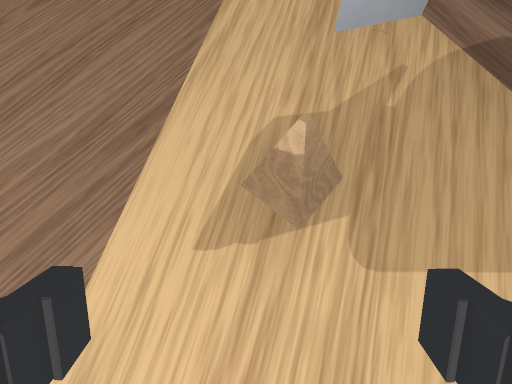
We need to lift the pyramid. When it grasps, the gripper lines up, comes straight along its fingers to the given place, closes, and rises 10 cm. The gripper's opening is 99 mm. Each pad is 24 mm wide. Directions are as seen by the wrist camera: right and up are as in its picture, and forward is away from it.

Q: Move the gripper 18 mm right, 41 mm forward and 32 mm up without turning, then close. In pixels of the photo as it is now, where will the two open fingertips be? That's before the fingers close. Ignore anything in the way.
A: (177, 193) and (418, 194)

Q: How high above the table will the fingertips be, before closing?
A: 14 mm

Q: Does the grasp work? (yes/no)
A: no

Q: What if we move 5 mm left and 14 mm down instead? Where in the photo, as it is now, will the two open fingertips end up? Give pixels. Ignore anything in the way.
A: (70, 352) and (405, 354)

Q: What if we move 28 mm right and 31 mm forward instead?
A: (199, 278) and (457, 279)
